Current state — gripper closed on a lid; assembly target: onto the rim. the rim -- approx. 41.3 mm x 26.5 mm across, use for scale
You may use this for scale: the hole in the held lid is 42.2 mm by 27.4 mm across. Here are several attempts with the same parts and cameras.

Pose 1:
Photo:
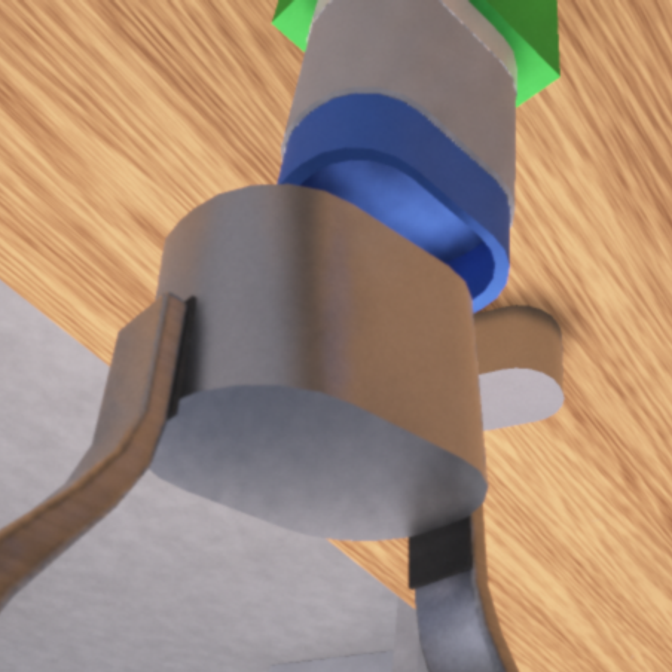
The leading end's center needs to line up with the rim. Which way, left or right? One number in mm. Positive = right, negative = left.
9.6
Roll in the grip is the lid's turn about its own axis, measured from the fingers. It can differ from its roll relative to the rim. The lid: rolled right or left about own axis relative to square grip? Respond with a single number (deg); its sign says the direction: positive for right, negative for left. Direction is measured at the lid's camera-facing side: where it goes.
0
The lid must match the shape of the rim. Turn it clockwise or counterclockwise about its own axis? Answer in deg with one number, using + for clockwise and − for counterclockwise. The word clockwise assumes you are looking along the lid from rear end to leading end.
0
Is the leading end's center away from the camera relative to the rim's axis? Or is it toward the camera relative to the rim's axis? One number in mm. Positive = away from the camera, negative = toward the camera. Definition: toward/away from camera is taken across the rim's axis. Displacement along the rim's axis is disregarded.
-7.3
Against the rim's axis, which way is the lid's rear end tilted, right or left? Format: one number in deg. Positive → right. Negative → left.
7
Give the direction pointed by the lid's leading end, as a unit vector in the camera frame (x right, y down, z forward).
[0.06, -0.84, 0.54]

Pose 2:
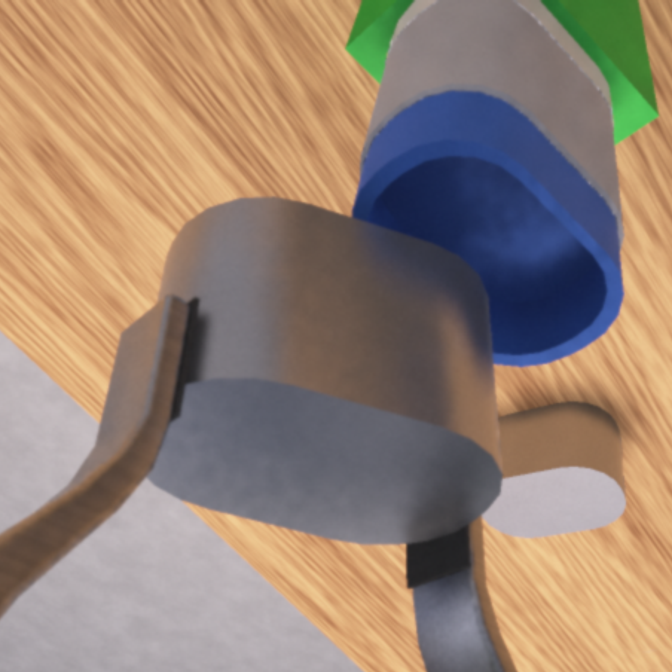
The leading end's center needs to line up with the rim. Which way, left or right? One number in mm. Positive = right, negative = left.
21.5
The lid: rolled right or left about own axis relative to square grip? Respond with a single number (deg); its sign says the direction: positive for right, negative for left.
-21
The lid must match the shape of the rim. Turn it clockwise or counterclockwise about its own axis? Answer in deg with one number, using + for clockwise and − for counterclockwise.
21
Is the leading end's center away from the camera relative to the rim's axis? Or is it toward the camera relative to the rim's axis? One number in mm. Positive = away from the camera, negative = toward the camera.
6.6
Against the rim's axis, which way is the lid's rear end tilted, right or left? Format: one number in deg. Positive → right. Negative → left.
8
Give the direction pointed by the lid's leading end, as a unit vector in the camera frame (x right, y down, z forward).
[0.09, -0.79, 0.61]

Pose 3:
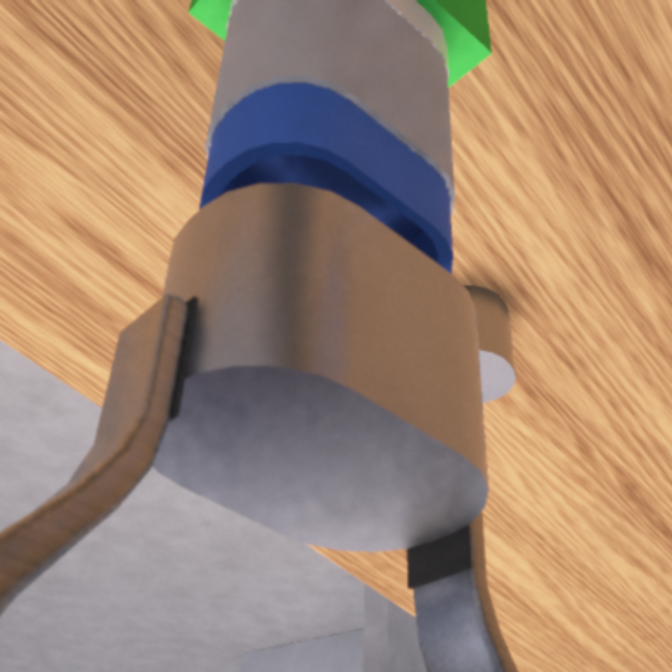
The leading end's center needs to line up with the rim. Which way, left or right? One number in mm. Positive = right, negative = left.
0.0
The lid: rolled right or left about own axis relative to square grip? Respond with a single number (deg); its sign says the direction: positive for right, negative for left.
0
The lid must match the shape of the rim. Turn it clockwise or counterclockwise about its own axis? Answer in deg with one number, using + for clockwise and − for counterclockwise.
0
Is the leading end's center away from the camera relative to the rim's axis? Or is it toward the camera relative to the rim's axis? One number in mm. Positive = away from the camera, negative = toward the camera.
0.0
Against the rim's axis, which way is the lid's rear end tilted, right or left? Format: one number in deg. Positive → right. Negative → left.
0
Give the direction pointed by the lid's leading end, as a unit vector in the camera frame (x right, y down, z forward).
[0.09, -0.79, 0.61]

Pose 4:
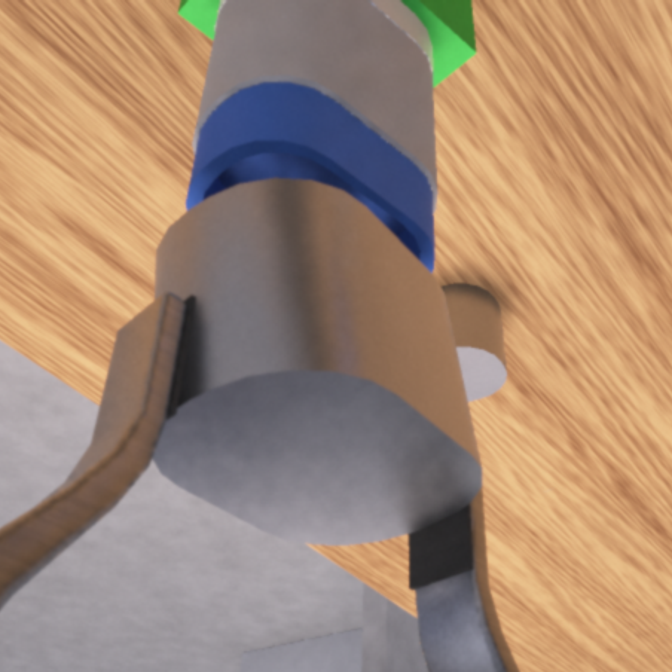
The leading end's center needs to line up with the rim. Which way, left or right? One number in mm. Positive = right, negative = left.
0.4
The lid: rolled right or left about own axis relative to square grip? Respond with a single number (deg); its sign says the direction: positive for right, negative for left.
12
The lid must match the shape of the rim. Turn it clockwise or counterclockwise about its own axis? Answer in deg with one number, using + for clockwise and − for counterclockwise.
-12
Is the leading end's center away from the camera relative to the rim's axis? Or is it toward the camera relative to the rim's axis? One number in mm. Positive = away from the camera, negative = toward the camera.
-2.5
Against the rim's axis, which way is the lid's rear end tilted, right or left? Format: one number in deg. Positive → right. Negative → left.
8
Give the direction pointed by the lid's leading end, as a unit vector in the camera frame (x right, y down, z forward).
[-0.04, -0.81, 0.59]

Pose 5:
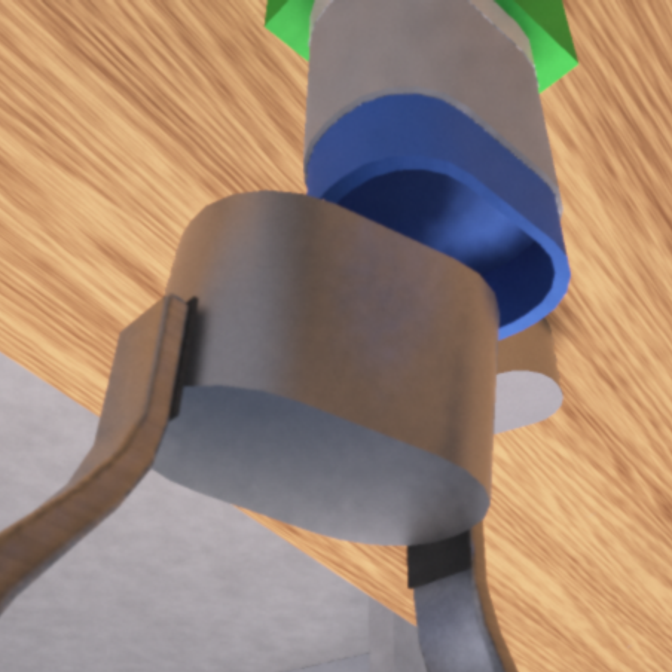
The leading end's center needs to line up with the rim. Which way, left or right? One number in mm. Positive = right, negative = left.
14.6
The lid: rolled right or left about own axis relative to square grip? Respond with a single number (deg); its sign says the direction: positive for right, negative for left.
-15
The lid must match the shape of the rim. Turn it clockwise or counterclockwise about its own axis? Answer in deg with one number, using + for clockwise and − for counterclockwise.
14
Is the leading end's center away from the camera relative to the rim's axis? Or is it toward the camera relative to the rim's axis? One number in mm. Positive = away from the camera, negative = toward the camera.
0.2
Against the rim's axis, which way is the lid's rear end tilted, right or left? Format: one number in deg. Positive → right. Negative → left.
-7
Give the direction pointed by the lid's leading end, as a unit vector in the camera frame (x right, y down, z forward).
[0.18, -0.83, 0.53]
